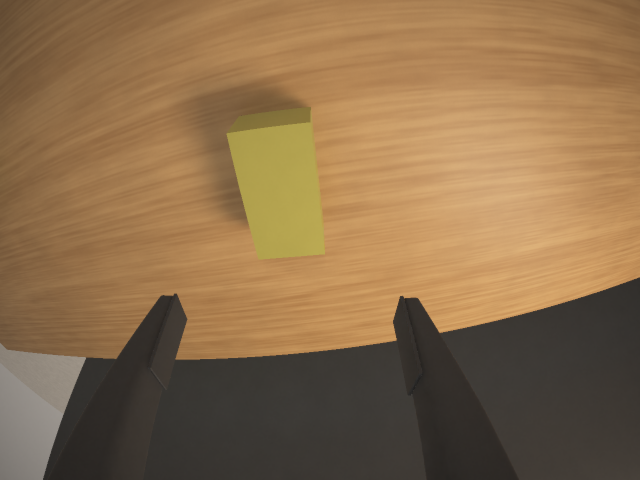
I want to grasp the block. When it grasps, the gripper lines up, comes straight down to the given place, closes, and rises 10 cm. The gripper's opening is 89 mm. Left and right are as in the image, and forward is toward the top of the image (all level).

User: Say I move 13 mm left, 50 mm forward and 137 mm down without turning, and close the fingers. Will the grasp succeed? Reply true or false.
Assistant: false

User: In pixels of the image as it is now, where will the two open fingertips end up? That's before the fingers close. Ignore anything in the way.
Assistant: (213, 102) and (342, 99)

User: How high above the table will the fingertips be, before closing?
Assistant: 18 mm
